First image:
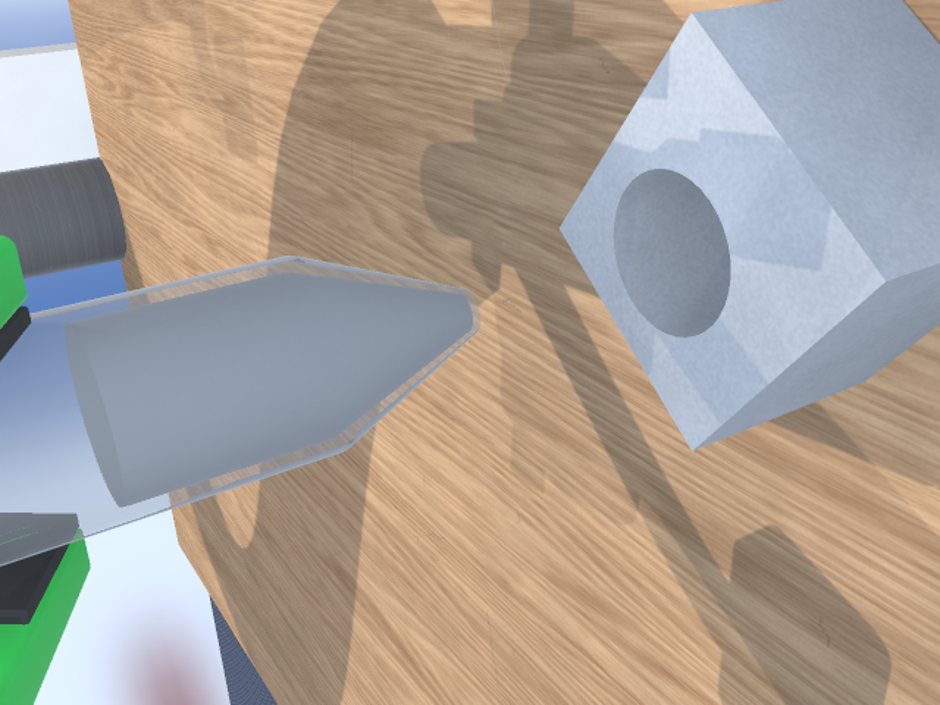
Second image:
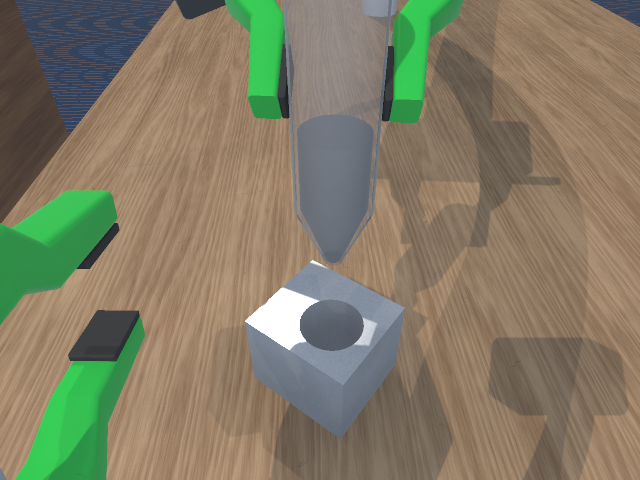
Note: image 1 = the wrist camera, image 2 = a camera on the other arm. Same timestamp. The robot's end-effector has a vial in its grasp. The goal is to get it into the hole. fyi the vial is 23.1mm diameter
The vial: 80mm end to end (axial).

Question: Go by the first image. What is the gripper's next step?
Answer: It's lined up and straight, so guide it straight in.
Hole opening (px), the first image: (668, 254)
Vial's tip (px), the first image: (467, 311)
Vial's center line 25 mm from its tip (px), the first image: (277, 364)
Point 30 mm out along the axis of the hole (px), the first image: (484, 305)
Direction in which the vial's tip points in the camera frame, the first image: [0.85, -0.26, 0.46]
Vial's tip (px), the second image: (333, 259)
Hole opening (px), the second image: (331, 323)
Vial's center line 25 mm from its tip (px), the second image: (334, 195)
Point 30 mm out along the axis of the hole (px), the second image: (332, 264)
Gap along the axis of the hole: 32.4 mm
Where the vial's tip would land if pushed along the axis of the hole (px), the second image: (332, 323)
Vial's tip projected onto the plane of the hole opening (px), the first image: (667, 255)
